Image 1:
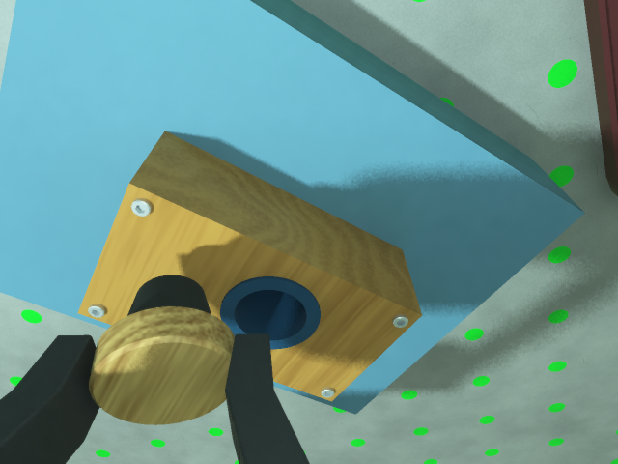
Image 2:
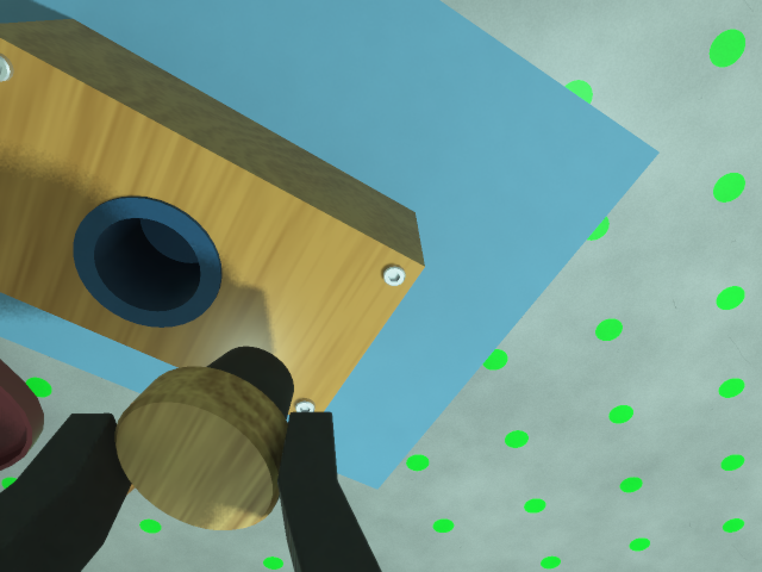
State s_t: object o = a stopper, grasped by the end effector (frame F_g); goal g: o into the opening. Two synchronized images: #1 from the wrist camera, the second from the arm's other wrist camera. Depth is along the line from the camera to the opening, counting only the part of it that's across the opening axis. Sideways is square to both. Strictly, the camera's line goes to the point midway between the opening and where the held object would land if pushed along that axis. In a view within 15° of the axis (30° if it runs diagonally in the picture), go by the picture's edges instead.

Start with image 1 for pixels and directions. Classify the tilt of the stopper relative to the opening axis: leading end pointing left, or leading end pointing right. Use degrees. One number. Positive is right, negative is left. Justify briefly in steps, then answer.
Leading end at (171, 299)
20 mm back along its center line: (168, 357)
If it were straight, that would be at (150, 356)
The difference has a component of 17.7 px right
At about 4.13 px/mm, that's 17.7 / 4.13 = 4.3 mm
Its back end leans asin(4.3 / 20) = 12° that way, so its leading end points left
Final answer: -12

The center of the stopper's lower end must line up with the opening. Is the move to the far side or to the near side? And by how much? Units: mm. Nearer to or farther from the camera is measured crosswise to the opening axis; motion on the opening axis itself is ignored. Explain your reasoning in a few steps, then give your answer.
Image 1: leading end at (171, 299), opening at (270, 316)
Image 2: leading end at (255, 380), opening at (147, 266)
Let g be the gap along the axis, d the offset away from image 1's camera, and s the offset to the right in image 1
s ≈ -31.2 mm
In image 1 it looks -2.6 mm out along the axis: 0.73 g + 0.68 d + 0.1 s = -2.6
In image 2 it looks 6.7 mm out along the axis: 0.57 g - 0.71 d + 0.41 s = 6.7
Solving: g = 15.0 mm, d = -15.4 mm
Final answer: far side, 15.4 mm

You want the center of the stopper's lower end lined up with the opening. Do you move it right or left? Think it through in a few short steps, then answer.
Leading end at (171, 299), opening at (270, 316)
Gap along the axis ≈ 14.9 mm
Pushed straight in, it lands at (183, 266)
Its miss has a component of 95.5 px left
Scale that way ≈ 3.06 px/mm
Offset = 95.5 / 3.06 = 31.2 mm
Final answer: right

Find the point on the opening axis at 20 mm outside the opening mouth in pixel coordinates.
(266, 364)

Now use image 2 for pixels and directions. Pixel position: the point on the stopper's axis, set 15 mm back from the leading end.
(226, 422)

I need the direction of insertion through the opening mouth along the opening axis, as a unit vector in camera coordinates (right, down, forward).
[-0.01, -0.48, 0.88]

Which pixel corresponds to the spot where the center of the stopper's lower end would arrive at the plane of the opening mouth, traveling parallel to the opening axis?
(267, 344)

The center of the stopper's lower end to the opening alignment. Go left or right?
left
